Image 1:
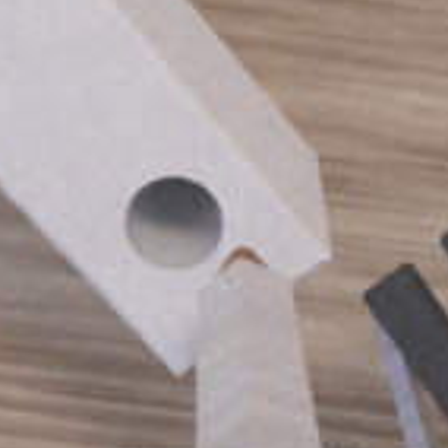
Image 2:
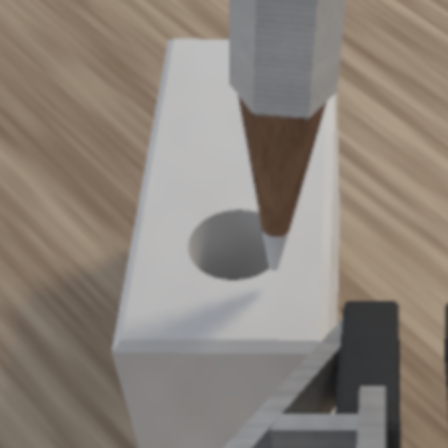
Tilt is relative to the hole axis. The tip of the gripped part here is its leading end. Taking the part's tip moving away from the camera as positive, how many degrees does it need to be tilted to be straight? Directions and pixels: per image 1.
-7°
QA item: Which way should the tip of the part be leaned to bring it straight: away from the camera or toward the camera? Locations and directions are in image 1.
The tip should be leaned 7° toward the camera.
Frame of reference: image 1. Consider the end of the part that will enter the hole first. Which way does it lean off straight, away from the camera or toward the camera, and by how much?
Away from the camera, 7°
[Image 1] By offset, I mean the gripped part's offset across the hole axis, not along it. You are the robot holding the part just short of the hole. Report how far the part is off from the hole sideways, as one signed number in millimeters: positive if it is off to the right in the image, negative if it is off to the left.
+7.3 mm
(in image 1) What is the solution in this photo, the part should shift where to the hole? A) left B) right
A
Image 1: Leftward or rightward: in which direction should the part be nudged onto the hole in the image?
Leftward
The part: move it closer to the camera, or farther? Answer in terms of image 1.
Closer
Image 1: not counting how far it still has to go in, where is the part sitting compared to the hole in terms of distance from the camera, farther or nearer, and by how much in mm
farther, 1.2 mm
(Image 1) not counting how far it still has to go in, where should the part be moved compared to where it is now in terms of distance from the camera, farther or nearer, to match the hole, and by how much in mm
nearer, 1.2 mm
